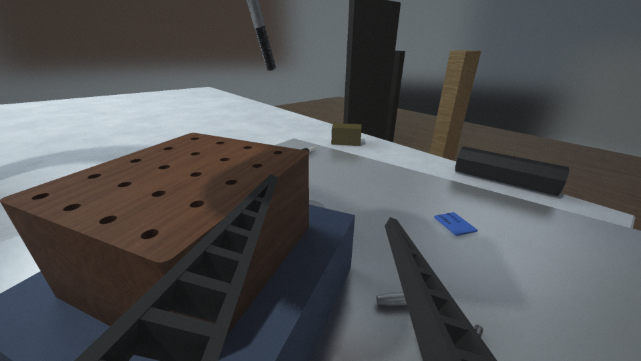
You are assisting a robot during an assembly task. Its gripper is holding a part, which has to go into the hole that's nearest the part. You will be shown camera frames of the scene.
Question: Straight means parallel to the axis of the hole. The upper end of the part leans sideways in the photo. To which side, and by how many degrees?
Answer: Left, 12°
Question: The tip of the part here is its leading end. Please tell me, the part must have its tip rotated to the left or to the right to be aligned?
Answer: To the left.
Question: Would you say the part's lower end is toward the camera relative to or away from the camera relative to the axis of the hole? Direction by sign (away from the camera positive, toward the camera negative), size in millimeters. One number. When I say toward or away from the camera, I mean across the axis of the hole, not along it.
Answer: +0.4
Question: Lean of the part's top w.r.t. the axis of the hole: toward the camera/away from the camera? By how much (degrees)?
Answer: toward, 16°
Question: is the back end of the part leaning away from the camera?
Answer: no
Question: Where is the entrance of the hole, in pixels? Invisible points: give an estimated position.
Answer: (277, 152)
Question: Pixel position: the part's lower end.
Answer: (271, 69)
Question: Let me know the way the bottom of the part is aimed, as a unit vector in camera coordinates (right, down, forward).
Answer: [0.15, 0.71, 0.69]
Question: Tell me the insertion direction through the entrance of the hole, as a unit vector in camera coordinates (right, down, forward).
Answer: [-0.01, 0.89, 0.45]
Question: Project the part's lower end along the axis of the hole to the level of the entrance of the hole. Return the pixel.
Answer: (276, 152)
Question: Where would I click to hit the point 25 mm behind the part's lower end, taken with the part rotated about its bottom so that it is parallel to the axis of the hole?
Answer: (267, 10)
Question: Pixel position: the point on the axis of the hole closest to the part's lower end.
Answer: (272, 69)
